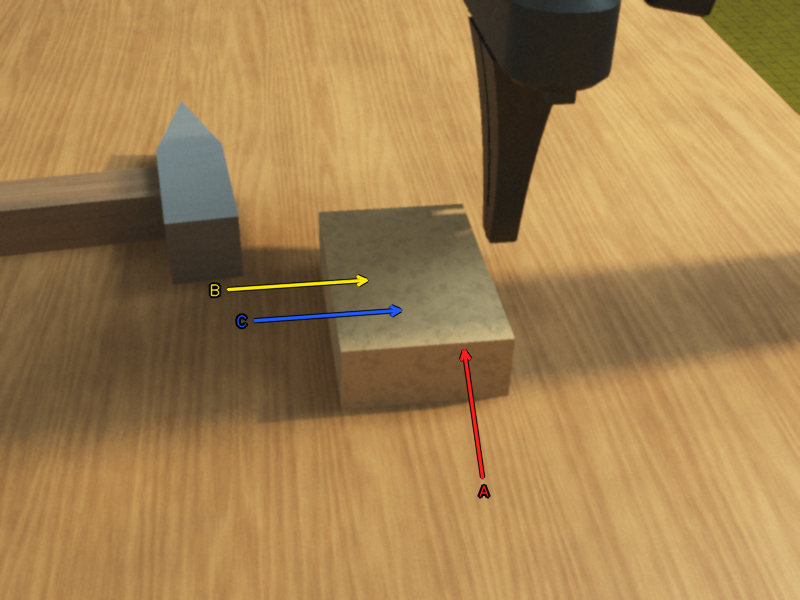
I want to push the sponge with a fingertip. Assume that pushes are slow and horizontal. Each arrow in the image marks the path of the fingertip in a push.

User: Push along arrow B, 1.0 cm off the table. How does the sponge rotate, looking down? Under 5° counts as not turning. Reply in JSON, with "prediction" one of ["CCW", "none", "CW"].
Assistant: {"prediction": "CW"}
